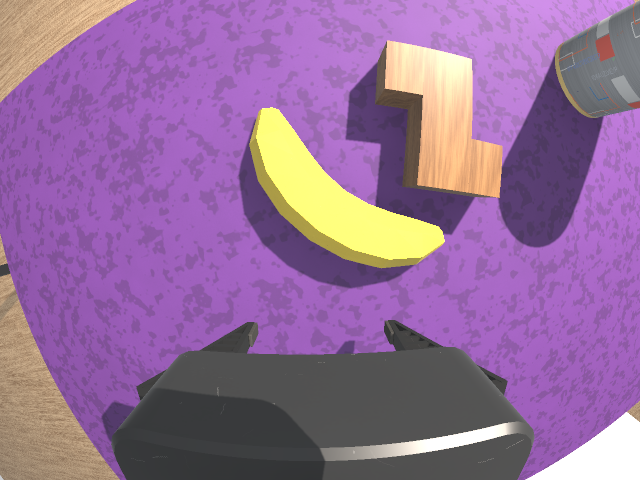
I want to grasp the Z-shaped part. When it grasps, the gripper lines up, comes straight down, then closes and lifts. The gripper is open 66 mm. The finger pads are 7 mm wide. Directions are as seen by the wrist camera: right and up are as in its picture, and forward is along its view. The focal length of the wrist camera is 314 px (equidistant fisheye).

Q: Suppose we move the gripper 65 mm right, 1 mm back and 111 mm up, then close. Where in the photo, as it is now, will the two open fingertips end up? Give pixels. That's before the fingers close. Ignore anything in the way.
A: (380, 118) and (488, 127)

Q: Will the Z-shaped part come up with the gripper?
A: Yes.

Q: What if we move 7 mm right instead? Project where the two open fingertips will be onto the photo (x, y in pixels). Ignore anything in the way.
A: (272, 328) and (397, 325)

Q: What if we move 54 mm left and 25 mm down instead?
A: (170, 363) and (281, 370)

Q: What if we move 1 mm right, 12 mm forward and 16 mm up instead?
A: (263, 294) and (382, 292)
